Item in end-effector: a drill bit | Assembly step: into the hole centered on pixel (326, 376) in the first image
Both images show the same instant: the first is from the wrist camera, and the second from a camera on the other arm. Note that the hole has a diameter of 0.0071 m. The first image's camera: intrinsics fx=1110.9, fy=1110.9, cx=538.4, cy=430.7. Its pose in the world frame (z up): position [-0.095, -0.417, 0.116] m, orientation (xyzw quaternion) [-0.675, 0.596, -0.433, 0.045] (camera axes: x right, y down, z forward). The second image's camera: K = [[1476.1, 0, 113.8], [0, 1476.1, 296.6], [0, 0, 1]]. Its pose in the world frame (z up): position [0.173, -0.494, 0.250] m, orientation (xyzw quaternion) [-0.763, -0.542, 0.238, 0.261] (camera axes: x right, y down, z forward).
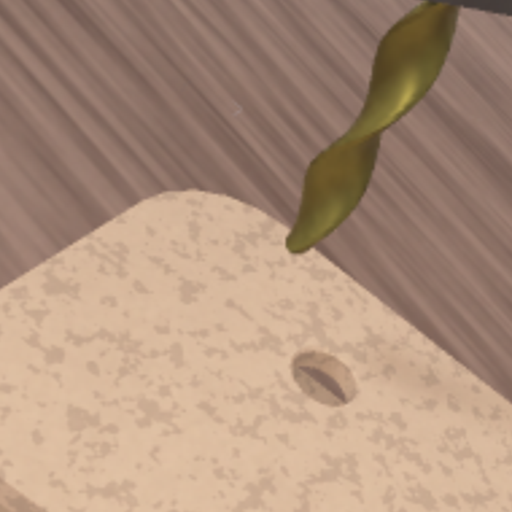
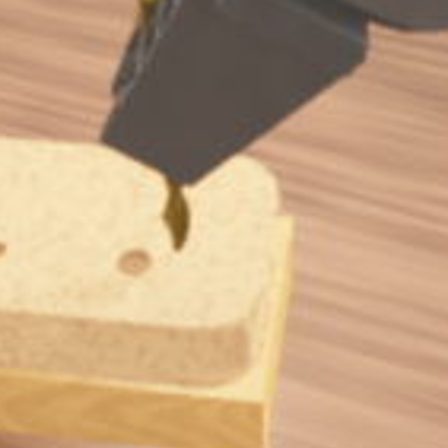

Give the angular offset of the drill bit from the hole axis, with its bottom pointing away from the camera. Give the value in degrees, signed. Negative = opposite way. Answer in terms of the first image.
-5
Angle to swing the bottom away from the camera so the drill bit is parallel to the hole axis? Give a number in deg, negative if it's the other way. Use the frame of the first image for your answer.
5
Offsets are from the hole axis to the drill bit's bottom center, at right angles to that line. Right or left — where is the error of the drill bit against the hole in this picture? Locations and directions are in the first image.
Left
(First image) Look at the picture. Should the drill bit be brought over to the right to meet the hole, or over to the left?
right
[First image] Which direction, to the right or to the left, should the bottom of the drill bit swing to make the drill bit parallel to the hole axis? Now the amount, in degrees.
1 degree right
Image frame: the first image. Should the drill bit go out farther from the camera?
No
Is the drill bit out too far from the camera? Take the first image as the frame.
Yes
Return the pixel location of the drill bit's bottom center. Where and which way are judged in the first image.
(300, 240)
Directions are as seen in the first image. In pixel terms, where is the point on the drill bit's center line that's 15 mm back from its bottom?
(373, 119)
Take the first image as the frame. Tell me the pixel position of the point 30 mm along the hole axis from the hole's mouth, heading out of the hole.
(472, 160)
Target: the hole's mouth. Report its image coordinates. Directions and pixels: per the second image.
(133, 262)
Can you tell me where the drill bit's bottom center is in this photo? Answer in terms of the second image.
(178, 241)
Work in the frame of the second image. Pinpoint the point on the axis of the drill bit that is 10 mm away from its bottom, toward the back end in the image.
(174, 207)
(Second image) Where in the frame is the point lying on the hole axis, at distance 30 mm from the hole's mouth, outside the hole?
(122, 149)
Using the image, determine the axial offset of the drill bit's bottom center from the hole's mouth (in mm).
9.7
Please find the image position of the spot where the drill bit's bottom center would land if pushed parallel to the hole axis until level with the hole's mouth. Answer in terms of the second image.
(180, 276)
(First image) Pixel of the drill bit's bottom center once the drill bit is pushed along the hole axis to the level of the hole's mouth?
(262, 305)
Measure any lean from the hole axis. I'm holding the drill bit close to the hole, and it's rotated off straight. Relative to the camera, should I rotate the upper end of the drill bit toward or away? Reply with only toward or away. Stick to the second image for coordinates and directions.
away
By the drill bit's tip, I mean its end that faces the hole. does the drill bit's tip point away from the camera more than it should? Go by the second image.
yes
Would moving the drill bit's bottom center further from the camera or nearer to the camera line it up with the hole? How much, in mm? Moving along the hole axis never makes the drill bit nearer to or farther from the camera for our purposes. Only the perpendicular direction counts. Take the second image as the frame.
4.8 mm further
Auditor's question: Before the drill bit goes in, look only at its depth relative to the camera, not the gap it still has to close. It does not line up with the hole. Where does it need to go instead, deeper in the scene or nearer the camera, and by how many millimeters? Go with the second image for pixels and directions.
Deeper in the scene, 4.8 mm
